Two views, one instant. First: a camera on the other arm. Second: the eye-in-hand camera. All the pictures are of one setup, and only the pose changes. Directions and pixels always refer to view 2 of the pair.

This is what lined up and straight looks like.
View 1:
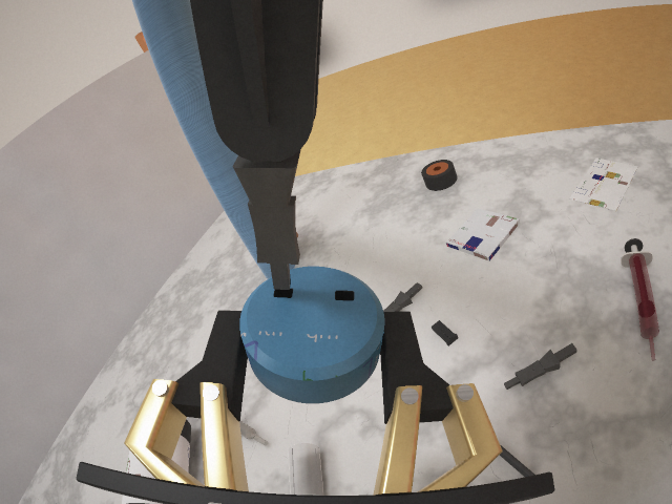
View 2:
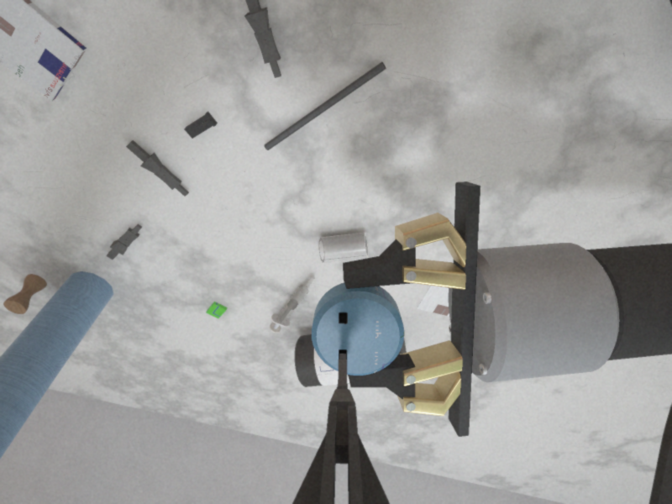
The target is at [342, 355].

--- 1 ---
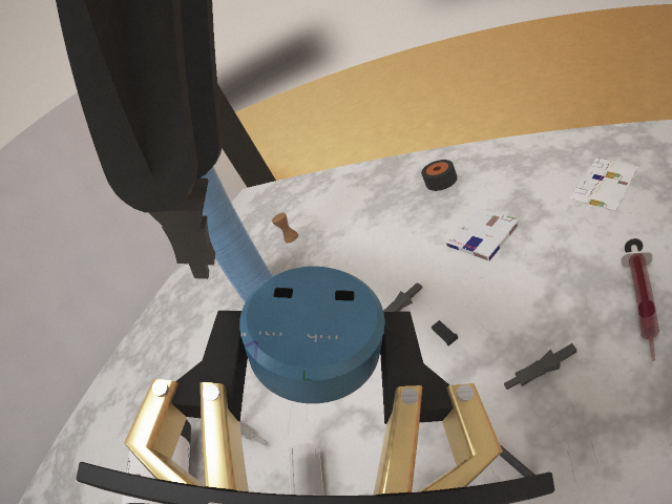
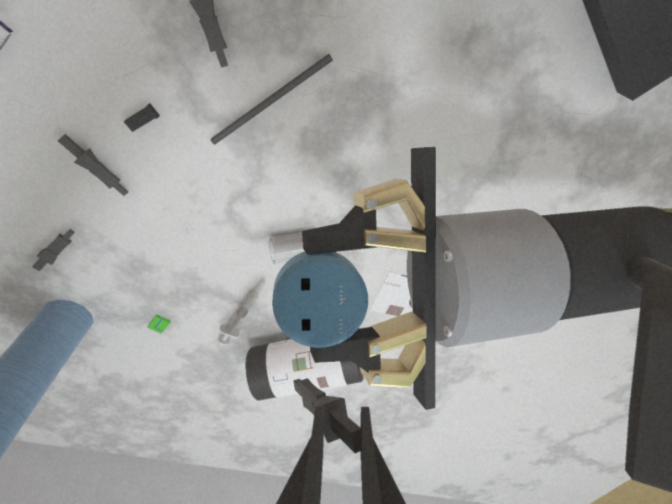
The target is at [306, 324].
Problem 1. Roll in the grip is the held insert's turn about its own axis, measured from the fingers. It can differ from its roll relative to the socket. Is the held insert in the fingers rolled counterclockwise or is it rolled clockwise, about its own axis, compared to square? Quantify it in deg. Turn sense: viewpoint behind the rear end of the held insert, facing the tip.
10° counterclockwise

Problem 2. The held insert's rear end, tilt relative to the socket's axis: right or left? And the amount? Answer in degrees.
18° right

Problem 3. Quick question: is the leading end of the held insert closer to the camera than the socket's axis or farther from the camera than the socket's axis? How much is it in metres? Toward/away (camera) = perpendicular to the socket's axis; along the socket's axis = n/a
0.0263 m farther
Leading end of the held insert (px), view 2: [296, 384]
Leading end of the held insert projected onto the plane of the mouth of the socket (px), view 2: [296, 382]

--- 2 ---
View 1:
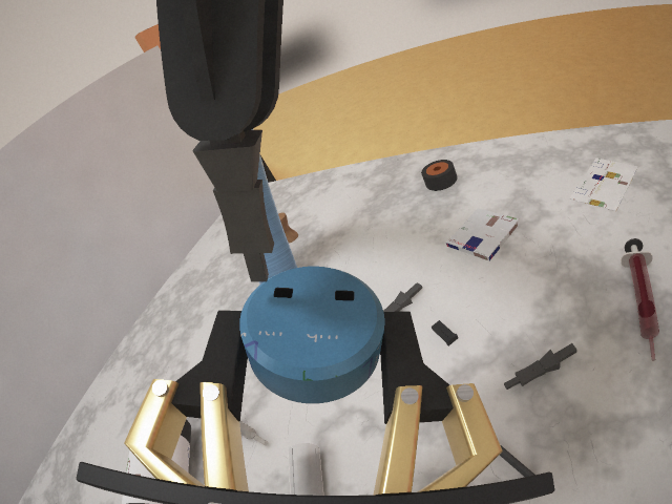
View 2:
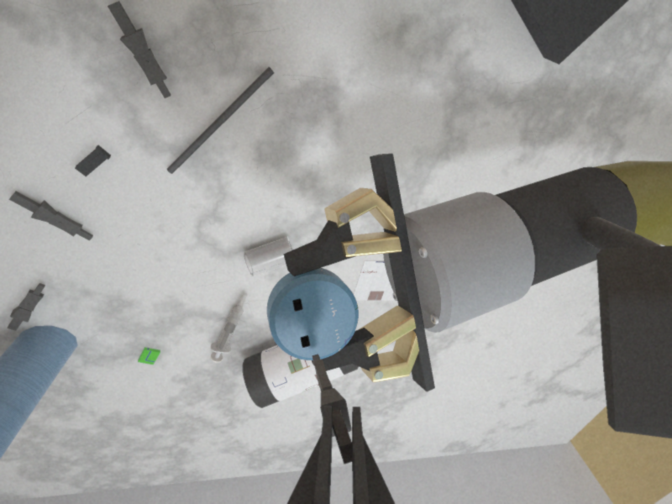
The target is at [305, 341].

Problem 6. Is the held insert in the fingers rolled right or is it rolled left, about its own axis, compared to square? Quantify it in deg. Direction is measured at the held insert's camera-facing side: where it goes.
10° left

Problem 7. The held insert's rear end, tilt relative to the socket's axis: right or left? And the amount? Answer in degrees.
2° left

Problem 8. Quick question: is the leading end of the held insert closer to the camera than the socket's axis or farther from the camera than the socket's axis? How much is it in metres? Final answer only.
0.0058 m farther
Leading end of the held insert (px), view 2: [316, 359]
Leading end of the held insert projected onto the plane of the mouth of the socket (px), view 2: [312, 351]

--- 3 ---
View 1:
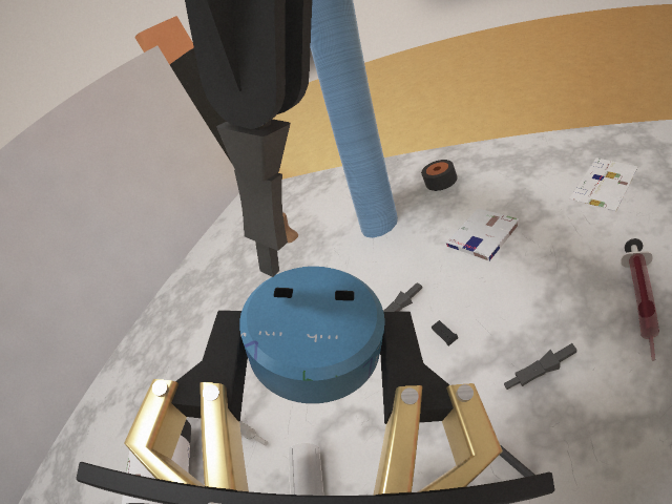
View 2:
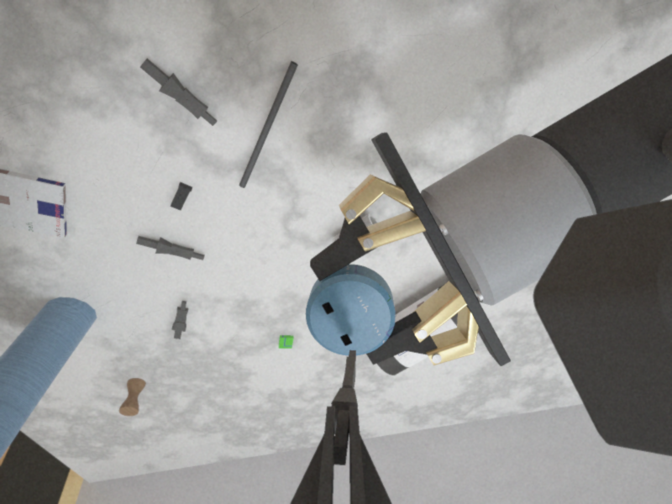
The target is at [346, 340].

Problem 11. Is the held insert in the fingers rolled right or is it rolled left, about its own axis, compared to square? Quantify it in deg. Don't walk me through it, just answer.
0°

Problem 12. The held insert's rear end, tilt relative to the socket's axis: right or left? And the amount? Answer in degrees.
3° left

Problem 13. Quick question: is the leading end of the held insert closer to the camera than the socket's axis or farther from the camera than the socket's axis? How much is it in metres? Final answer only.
0.0007 m farther
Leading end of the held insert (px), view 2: [352, 354]
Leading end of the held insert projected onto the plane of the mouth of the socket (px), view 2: [353, 341]

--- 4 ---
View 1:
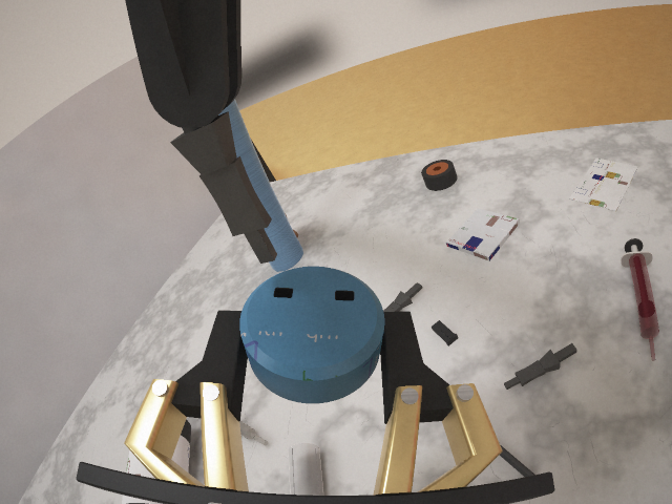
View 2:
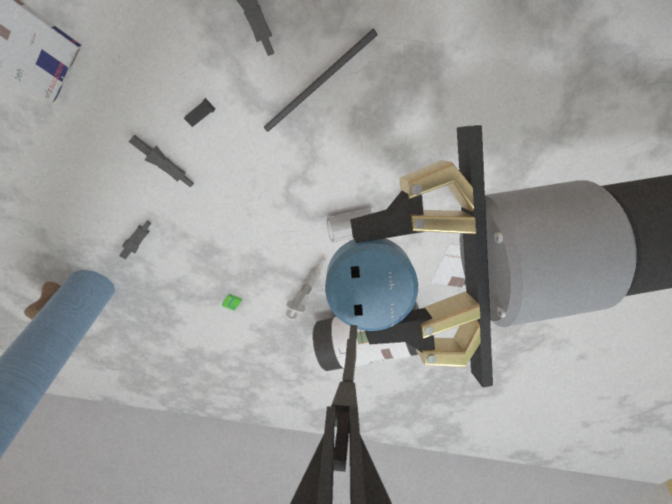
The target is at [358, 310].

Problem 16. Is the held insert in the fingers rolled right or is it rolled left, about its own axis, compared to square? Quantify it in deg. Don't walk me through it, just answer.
1° left

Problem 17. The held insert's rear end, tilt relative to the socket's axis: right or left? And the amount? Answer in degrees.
7° left

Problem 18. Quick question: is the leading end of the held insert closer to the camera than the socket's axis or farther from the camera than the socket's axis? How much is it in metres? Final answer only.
0.0035 m farther
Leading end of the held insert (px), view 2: [353, 328]
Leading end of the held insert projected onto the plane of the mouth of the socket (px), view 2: [353, 317]
